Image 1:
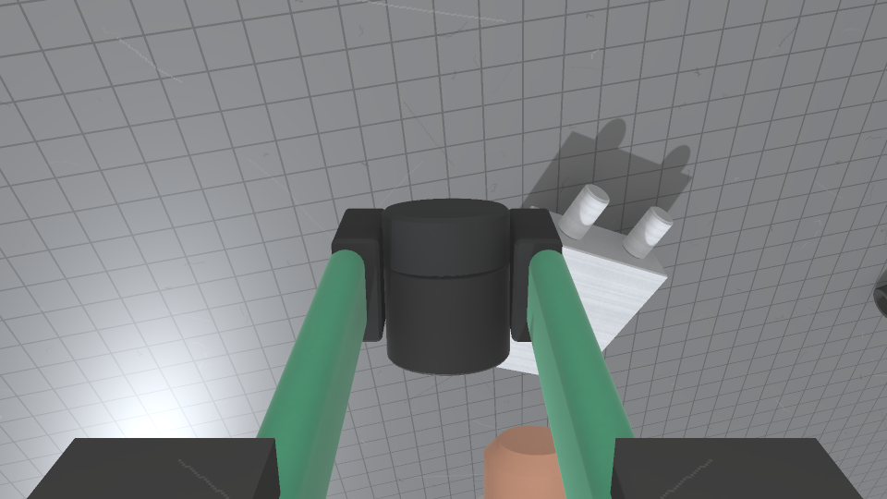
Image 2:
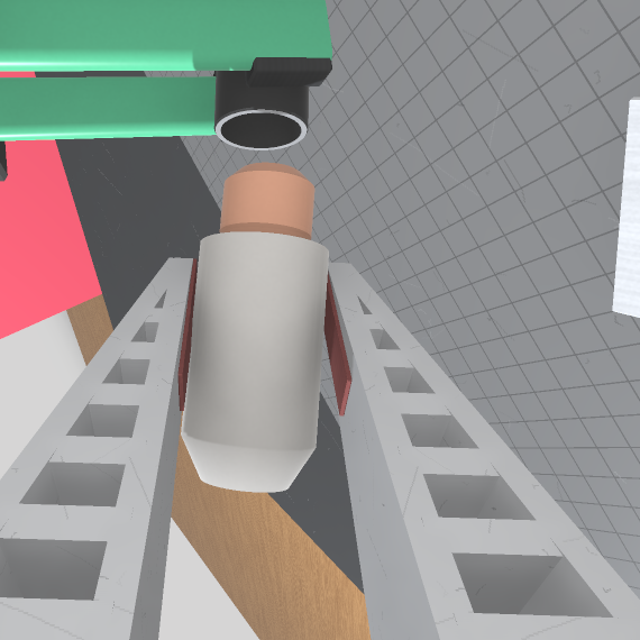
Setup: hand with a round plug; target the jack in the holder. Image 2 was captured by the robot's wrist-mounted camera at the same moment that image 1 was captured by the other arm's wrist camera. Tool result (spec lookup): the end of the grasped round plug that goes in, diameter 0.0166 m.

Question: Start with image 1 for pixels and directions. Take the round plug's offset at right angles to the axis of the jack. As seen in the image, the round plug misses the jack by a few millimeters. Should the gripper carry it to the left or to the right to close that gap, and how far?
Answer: To the left, 13.9 mm

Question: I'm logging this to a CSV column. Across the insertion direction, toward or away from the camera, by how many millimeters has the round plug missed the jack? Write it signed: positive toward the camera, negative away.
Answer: 0.9

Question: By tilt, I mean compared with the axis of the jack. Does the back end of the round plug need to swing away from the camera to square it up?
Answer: Yes

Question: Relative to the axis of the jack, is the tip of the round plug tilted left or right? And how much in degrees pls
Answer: 0°

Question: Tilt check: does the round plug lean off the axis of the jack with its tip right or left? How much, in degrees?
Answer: 0°
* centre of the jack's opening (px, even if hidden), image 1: (448, 352)
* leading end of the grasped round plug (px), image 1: (533, 439)
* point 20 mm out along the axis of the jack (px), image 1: (450, 464)
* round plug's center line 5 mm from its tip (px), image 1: (533, 468)
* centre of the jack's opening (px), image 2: (260, 131)
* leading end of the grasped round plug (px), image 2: (270, 174)
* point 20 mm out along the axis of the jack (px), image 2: (258, 222)
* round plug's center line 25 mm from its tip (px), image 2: (258, 309)
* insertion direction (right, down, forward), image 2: [0.03, -0.99, 0.14]
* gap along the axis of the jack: 14.8 mm
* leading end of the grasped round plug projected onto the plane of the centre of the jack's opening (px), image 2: (271, 99)
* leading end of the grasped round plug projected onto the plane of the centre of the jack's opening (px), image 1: (534, 354)
